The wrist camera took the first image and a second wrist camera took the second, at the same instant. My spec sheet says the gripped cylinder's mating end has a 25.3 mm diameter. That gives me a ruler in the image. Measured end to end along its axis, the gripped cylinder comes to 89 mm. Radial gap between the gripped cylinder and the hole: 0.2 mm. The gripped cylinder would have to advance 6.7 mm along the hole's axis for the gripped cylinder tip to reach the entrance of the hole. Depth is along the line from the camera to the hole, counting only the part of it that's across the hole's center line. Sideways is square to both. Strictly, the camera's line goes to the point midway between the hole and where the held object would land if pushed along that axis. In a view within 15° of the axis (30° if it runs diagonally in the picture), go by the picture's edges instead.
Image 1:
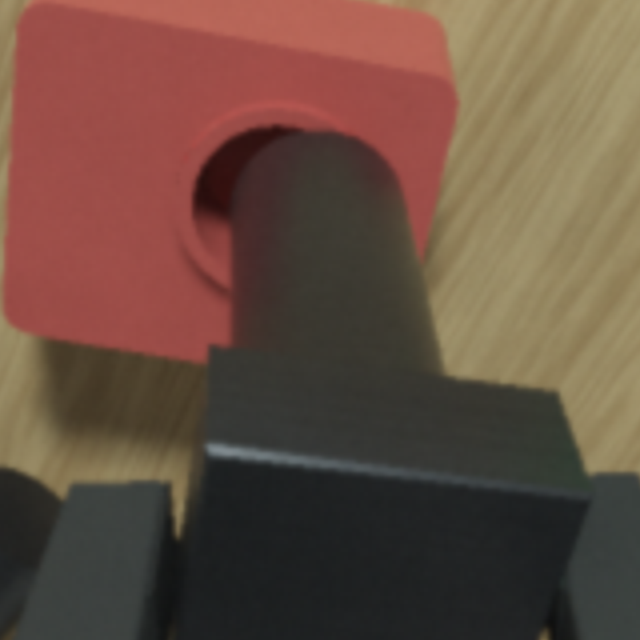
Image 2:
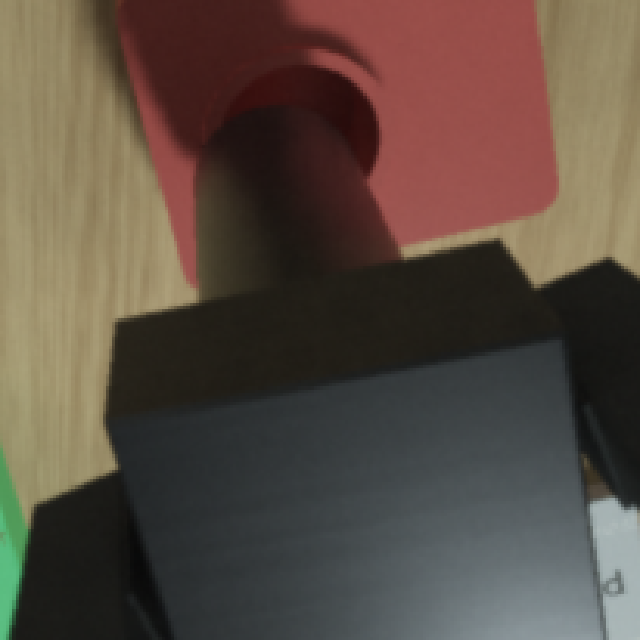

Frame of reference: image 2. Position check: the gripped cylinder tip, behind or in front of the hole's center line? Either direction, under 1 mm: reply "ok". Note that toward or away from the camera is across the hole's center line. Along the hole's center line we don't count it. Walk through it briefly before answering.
Image 2: tip at (275, 183), hole at (298, 144)
Image 1: tip at (318, 214), hole at (278, 209)
Let g be the gap along the axis, d the offset away from image 2's camera, and s the offset to the right in image 2
s ≈ -6.1 mm
In image 2 it looks 3.6 mm out along the axis: 0.32 g + 0.94 d + 0.05 s = 3.6
In image 1 it looks 0.3 mm out along the axis: 0.41 g - 0.9 d + 0.13 s = 0.3
Solving: g = 6.7 mm, d = 1.9 mm
Final answer: Behind
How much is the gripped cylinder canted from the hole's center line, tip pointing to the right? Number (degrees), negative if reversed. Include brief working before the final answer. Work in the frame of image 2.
Tip at (275, 183)
50 mm back along its center line: (312, 333)
If it were straight, that would be at (338, 324)
The difference has a component of 27.1 px to the left
At about 9.02 px/mm, that's 27.1 / 9.02 = 3.0 mm
Its rear end leans asin(3.0 / 50) = 3° that way, so its tip points to the right
Final answer: 3
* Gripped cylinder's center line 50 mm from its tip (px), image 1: (339, 398)
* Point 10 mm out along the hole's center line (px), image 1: (276, 238)
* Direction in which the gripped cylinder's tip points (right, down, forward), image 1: [-0.06, -0.60, 0.80]
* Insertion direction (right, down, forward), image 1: [0.00, -0.59, 0.80]
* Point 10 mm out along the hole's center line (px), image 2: (309, 162)
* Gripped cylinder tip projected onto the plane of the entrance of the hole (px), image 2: (269, 170)
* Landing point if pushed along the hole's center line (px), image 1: (318, 196)
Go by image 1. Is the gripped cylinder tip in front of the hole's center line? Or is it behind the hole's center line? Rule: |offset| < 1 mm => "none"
In front
